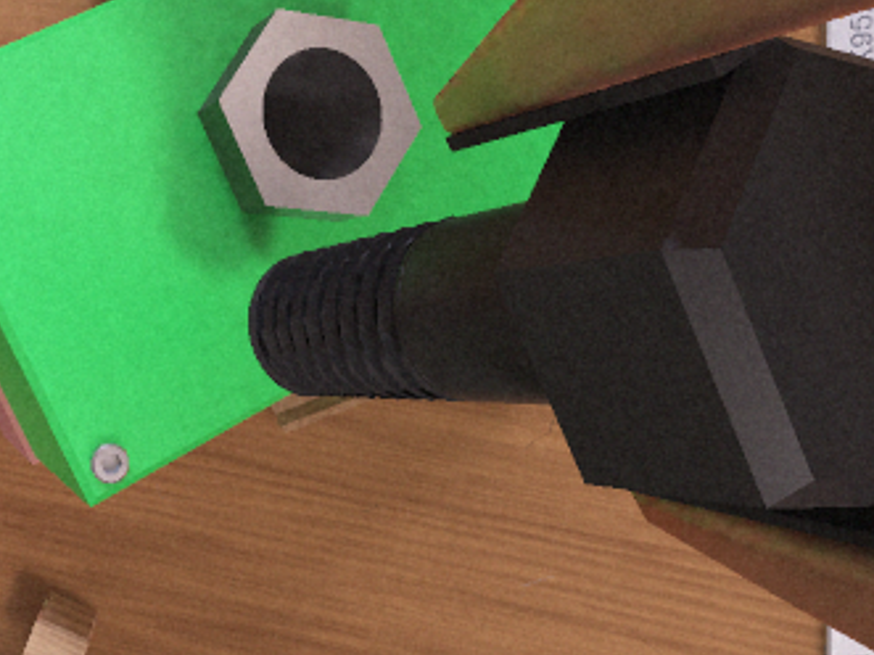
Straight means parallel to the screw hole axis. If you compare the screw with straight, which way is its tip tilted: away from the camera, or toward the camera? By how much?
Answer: Toward the camera, 7.2 degrees
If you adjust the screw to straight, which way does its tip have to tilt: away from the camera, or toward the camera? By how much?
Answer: Away from the camera, 7.2 degrees
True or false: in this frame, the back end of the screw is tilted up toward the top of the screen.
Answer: True
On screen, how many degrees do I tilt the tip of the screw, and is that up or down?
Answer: 2.2°, up
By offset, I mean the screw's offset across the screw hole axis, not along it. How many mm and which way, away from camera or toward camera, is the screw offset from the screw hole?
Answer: 18.2 mm toward the camera.
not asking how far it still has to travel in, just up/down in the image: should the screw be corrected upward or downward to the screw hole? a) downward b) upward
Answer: b
